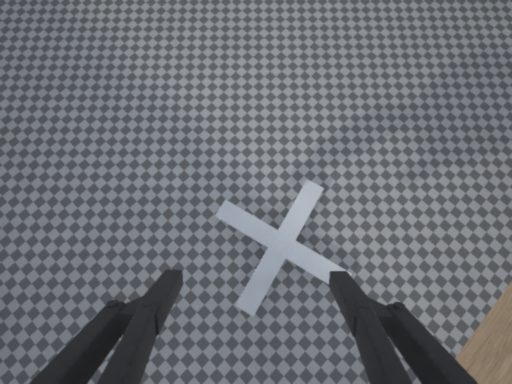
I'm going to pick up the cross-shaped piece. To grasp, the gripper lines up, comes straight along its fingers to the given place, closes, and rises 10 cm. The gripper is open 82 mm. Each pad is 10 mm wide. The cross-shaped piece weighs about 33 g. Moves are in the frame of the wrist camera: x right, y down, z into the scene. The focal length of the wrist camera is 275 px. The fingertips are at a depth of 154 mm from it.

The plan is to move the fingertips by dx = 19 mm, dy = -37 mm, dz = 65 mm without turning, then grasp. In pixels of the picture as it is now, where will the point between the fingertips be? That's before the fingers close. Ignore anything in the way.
(279, 206)

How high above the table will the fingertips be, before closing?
20 mm

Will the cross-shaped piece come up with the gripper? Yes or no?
No

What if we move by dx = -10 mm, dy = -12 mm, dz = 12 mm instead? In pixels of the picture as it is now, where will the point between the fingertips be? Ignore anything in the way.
(238, 253)

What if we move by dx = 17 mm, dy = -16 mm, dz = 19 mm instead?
(282, 242)

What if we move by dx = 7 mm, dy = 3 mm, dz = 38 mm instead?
(266, 266)

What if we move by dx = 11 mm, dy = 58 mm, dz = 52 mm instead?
(271, 334)
